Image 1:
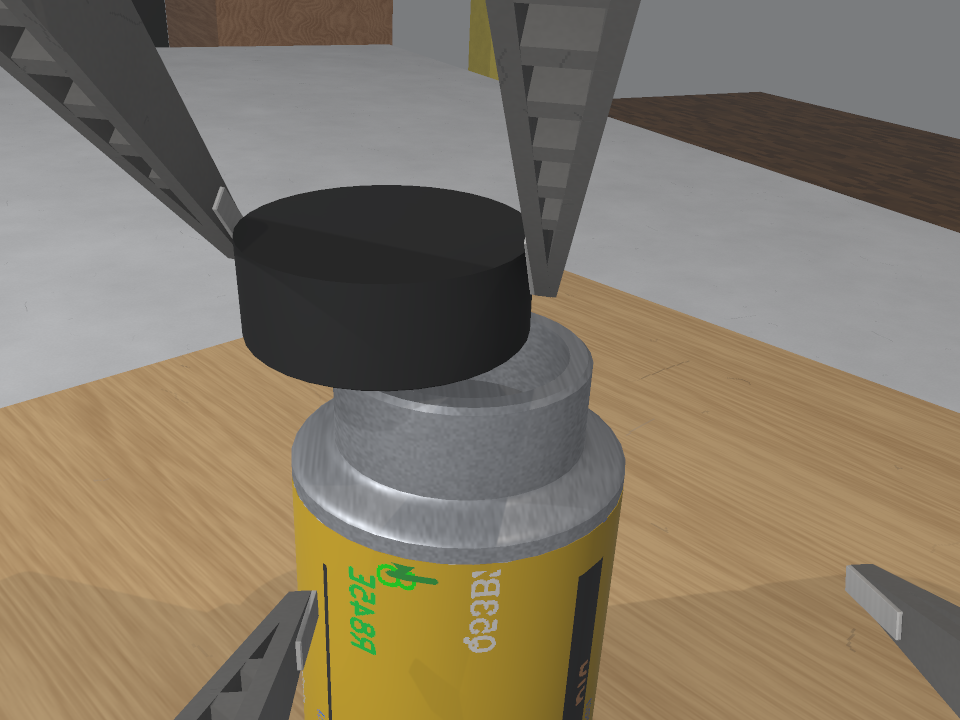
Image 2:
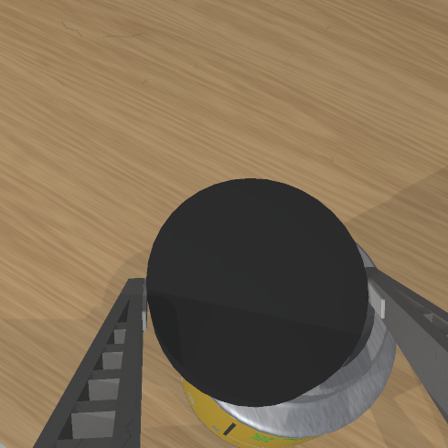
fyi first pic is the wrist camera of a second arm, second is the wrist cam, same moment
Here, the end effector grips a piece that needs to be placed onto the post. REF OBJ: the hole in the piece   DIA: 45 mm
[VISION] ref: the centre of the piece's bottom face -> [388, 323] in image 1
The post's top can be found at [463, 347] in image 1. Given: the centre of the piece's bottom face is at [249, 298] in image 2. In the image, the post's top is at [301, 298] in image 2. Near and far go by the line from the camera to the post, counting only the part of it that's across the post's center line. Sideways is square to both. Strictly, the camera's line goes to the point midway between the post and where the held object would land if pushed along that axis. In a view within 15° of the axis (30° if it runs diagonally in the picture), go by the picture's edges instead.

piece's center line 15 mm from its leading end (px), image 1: [386, 240]
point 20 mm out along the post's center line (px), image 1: [468, 235]
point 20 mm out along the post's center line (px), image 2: [317, 273]
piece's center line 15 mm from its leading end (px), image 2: [255, 281]
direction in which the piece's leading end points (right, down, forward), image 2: [0.00, 0.49, 0.87]
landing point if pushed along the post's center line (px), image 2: [247, 301]
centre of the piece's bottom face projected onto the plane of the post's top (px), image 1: [388, 337]
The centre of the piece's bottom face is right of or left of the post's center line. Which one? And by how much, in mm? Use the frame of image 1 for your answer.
left, 13 mm
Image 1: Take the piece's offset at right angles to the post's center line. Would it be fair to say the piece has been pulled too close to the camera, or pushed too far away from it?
pushed
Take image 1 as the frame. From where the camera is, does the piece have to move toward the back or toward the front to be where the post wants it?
front
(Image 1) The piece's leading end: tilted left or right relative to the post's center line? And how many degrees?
right, 1.2°
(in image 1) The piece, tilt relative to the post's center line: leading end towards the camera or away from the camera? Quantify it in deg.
away, 1.4°
